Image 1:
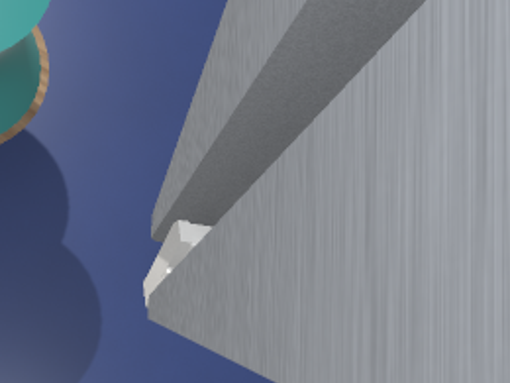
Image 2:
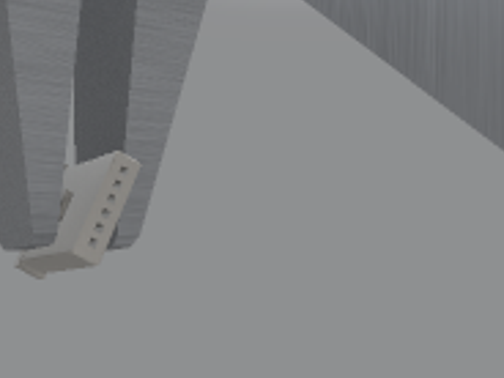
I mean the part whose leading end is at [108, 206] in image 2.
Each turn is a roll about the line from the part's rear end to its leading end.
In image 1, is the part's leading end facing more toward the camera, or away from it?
away
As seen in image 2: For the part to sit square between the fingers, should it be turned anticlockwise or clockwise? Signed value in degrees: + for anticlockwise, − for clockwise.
+24
